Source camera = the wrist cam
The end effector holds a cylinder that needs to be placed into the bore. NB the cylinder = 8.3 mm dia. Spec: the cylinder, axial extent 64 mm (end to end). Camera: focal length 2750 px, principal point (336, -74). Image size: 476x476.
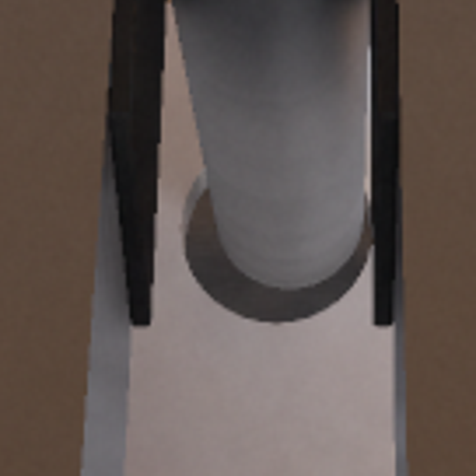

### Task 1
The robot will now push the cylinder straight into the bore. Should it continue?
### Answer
Yes. It's lined up and straight, so slide it straight in.
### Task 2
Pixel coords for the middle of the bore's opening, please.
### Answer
(277, 227)
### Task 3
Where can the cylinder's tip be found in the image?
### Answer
(289, 215)
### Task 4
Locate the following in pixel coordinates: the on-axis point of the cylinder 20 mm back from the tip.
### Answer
(282, 125)
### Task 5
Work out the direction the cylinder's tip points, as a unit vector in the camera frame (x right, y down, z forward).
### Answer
[0.00, 0.32, 0.95]
